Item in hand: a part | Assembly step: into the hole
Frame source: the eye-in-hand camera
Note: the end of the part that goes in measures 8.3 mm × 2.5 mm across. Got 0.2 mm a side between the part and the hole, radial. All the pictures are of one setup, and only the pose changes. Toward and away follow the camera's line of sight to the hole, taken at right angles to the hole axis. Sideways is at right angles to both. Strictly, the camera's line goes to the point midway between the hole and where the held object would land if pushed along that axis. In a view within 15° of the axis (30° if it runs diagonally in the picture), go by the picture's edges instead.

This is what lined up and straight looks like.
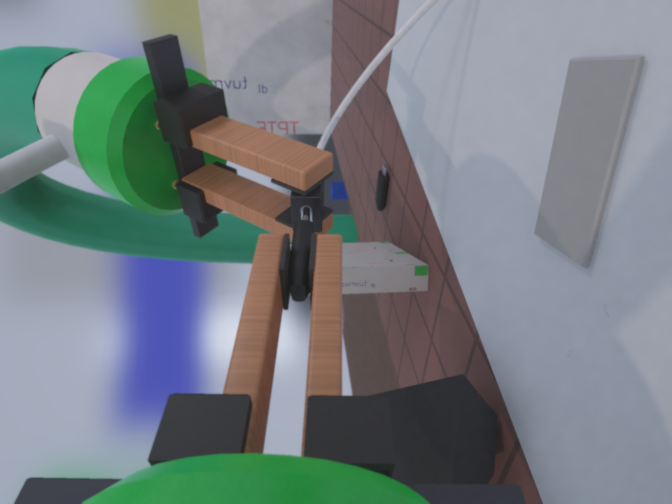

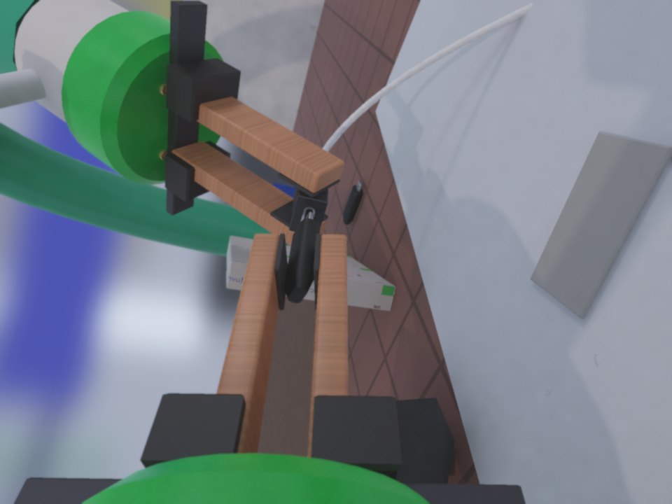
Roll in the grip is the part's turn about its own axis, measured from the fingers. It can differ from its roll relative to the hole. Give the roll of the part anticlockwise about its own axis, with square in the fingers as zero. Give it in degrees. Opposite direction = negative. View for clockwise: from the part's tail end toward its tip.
-26
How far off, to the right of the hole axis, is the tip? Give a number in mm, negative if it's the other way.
0.1
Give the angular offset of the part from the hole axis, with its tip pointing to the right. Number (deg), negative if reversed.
2
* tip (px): [308, 218]

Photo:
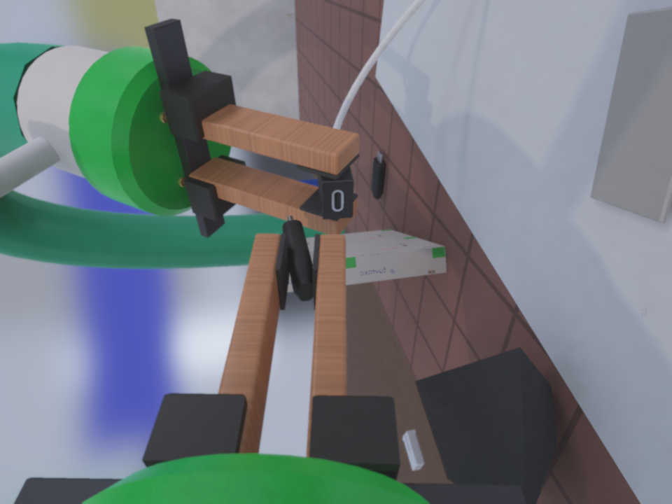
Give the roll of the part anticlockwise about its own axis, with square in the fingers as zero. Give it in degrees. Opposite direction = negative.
0
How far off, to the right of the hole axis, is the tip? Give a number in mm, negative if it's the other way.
-20.2
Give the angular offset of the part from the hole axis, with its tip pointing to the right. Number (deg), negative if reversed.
-7
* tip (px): [290, 223]

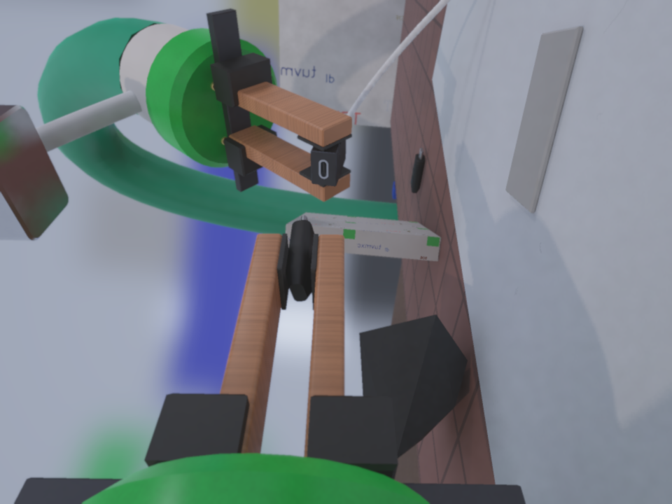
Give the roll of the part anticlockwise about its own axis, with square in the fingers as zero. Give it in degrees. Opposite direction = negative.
13
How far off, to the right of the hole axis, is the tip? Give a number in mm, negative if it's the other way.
1.6
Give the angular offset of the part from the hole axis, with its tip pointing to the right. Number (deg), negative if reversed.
-9
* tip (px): [305, 222]

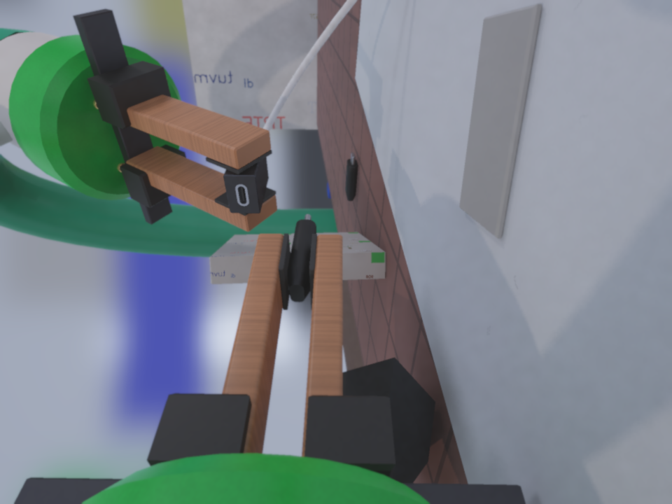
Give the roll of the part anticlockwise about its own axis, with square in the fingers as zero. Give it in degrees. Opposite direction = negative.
0
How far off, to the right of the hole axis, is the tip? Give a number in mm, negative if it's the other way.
28.5
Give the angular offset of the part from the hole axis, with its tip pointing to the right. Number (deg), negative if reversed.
2
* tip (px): [308, 221]
